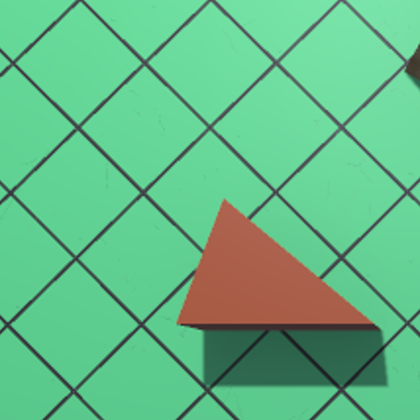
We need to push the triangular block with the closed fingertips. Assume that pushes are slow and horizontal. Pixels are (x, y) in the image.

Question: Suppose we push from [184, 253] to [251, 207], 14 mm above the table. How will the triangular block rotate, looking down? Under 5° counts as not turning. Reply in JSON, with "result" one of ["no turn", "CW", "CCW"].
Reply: {"result": "CW"}
